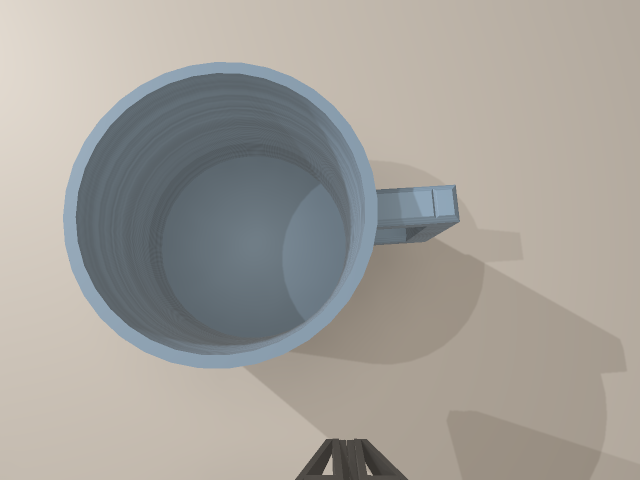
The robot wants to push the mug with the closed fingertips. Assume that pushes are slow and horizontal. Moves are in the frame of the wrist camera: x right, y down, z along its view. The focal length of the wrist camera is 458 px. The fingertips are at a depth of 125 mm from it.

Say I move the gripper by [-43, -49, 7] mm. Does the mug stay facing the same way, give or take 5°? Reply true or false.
false

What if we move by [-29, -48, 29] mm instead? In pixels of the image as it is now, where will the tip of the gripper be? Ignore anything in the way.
[255, 265]

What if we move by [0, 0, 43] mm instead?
[340, 393]
